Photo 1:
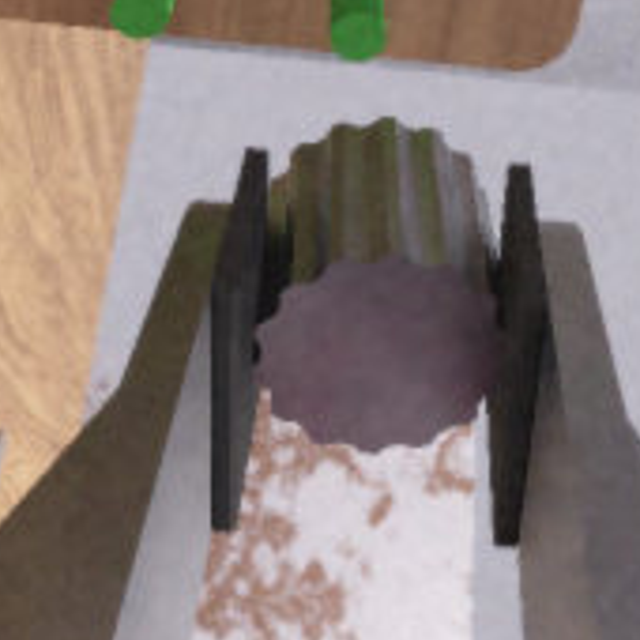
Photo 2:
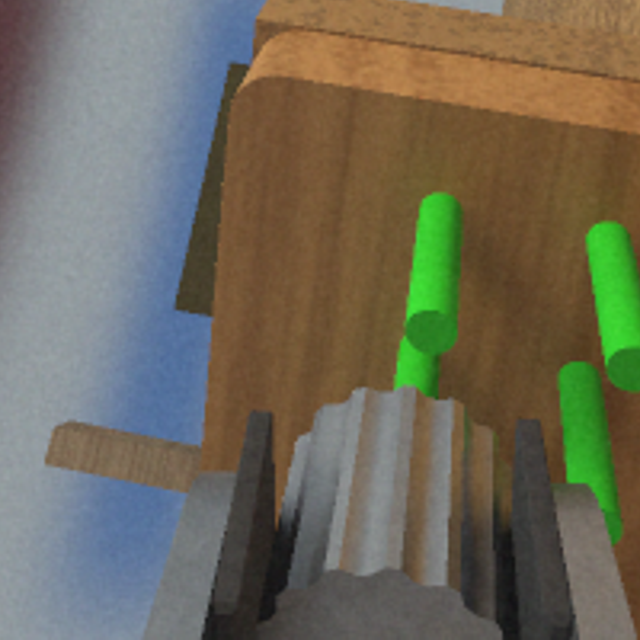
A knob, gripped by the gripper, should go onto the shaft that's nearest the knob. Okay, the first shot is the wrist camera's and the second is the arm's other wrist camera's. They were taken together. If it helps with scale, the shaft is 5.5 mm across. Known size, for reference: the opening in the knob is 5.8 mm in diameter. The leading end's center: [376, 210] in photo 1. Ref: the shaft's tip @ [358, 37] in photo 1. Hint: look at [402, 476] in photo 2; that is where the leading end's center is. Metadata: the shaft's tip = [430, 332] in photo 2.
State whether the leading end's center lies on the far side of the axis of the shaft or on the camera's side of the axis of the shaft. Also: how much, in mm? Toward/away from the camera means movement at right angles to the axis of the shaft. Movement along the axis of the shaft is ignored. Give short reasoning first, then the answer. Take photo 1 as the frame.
Photo 1: leading end at [376, 210], shaft at [358, 37]
Photo 2: leading end at [402, 476], shaft at [430, 332]
Let g be the gap along the axis, d the offset away from photo 1's camera, and s the offset to the right in photo 1
s ≈ 0.9 mm
In photo 1 it looks 13.9 mm out along the axis: 0.53 g + 0.85 d - 0.01 s = 13.9
In photo 2 it looks 10.9 mm out along the axis: 0.66 g - 0.75 d + 0.1 s = 10.9
Solving: g = 20.5 mm, d = 3.6 mm
Answer: Far side, 3.6 mm
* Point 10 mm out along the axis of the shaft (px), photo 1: [360, 98]
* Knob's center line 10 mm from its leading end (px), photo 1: [380, 303]
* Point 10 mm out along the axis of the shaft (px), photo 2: [424, 409]
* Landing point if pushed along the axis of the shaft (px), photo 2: [420, 303]
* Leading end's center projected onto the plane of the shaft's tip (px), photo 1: [368, 68]
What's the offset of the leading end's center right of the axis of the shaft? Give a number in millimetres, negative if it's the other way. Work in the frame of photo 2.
-1.4
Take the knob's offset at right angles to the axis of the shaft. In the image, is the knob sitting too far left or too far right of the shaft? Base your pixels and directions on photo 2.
Left
